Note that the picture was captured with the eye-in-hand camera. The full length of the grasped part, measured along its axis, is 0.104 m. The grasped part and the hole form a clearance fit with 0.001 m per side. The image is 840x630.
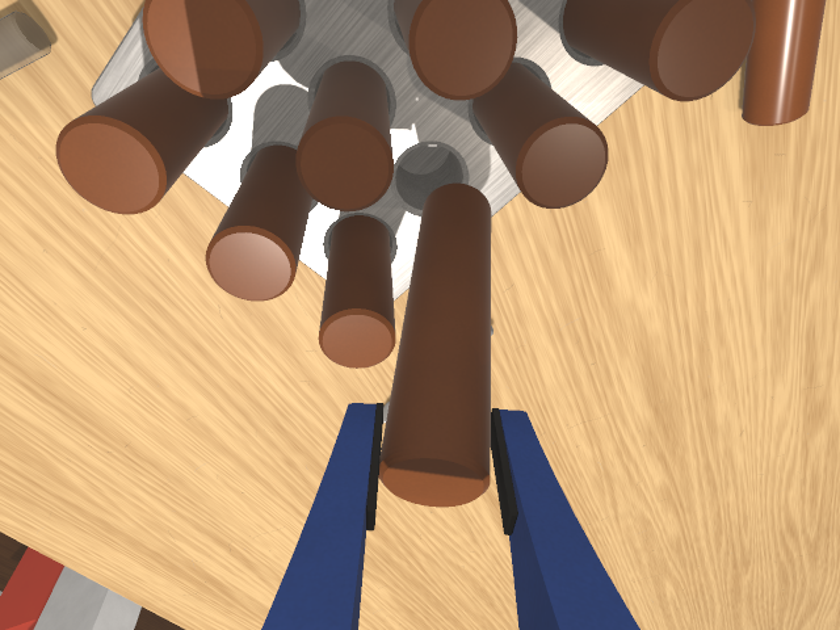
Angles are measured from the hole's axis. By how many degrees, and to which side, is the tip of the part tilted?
12.2° to the right
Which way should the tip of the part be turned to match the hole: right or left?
Left
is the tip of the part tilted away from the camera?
no
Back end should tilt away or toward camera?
toward
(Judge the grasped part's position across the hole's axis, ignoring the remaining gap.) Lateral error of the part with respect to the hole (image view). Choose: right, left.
Right
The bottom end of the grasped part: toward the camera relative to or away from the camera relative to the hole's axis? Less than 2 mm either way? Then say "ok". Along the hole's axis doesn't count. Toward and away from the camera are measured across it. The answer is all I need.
Away
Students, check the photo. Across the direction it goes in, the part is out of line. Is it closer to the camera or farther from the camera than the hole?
Farther
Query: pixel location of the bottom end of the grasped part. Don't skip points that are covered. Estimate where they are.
[456, 211]
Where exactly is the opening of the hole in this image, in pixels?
[429, 181]
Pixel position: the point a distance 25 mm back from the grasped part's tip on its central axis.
[453, 255]
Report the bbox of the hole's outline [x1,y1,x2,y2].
[395, 146, 463, 212]
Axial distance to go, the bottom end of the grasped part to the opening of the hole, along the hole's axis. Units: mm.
20 mm
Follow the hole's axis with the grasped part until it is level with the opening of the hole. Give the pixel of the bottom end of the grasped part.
[449, 189]
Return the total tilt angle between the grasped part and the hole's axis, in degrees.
13.3
